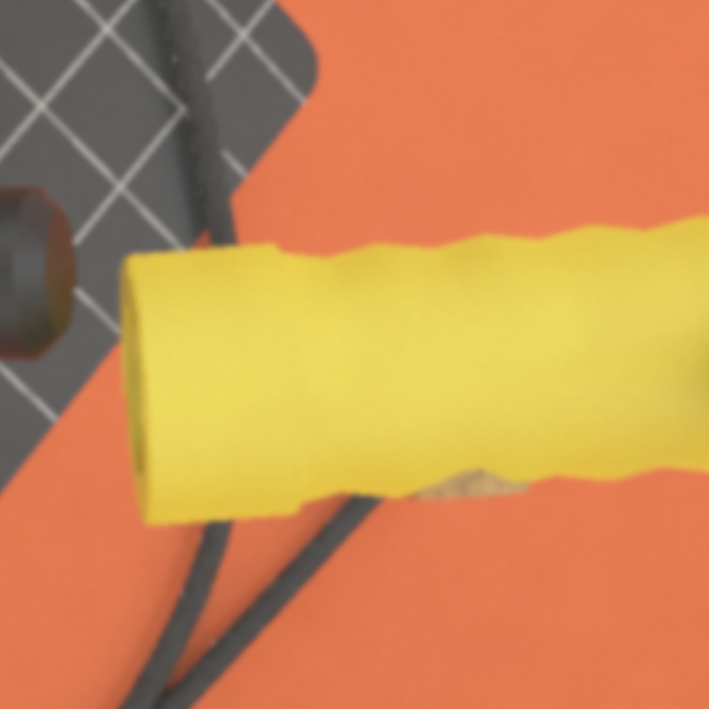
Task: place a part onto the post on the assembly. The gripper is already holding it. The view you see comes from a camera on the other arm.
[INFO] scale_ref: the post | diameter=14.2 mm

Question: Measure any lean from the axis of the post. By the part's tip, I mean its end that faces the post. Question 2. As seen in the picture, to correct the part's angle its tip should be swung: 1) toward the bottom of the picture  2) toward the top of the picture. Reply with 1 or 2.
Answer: 2
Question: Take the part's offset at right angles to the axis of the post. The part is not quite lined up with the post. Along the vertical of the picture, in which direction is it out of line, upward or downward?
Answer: Downward
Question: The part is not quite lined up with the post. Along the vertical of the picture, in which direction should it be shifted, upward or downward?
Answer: Upward
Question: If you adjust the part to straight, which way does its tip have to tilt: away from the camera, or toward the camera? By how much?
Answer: Away from the camera, 16 degrees
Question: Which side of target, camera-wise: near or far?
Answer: Far.
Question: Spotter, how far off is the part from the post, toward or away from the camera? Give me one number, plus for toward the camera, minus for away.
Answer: -5.6 mm
